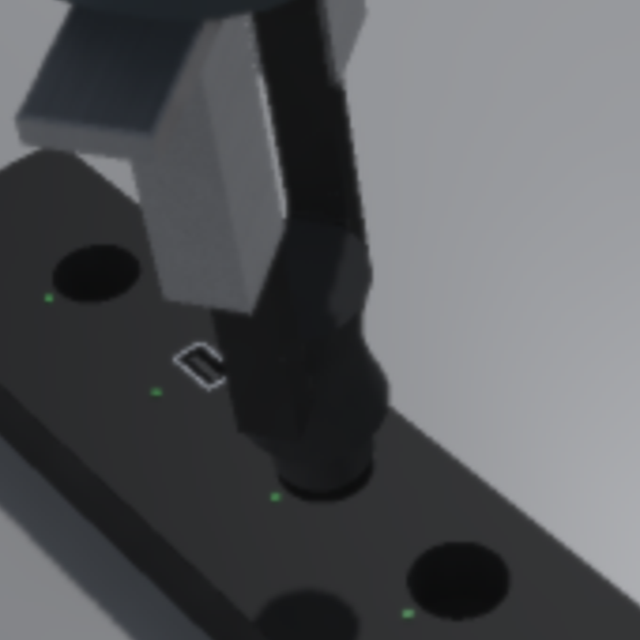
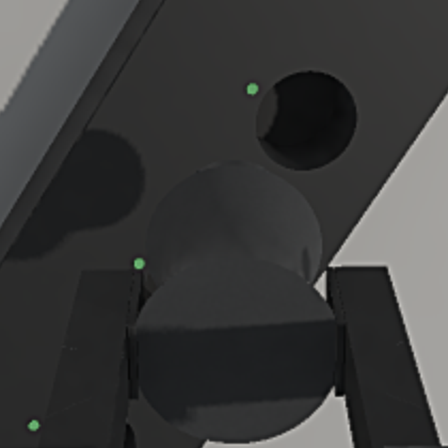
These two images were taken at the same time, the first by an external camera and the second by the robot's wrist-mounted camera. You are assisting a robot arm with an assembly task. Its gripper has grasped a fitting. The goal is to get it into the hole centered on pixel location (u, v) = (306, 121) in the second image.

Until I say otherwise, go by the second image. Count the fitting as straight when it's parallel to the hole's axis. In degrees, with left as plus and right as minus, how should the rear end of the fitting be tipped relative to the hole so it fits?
-9.5°

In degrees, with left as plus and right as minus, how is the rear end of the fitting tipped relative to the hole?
+9.5°

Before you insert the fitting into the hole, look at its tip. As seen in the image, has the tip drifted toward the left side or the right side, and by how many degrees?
The right side, 9.5 degrees

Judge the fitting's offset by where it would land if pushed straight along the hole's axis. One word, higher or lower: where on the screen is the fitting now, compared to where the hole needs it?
lower

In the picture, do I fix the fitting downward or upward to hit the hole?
Fix it upward in the picture.

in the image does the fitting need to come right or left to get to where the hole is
right

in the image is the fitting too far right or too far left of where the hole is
too far left

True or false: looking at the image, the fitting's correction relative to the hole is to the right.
True
